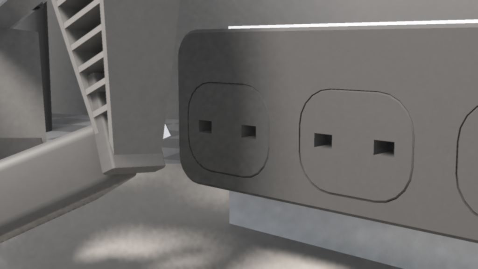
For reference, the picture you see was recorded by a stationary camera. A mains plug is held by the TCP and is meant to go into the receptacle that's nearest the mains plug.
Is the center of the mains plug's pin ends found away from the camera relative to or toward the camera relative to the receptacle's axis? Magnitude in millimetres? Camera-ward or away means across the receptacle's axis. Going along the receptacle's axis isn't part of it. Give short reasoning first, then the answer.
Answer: Tip at [152, 140], receptacle at [226, 129]
Gap along the axis ≈ 32.8 mm
Pushed straight in, it lands at [224, 130]
Its miss has a component of 2.3 px away from the camera
Scale that way ≈ 1.94 px/mm
Offset = 2.3 / 1.94 = 1.2 mm
Final answer: 1.2 mm away
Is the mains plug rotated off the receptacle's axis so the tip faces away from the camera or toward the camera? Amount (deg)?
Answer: 12° toward
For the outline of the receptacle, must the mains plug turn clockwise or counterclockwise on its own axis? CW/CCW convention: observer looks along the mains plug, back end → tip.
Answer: Clockwise
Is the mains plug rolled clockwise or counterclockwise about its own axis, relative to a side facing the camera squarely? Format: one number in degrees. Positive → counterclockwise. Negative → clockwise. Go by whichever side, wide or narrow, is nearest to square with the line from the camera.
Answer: +5
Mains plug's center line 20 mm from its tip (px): [98, 163]
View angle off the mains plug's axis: 65°
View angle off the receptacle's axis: 45°
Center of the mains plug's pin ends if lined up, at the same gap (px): [154, 138]
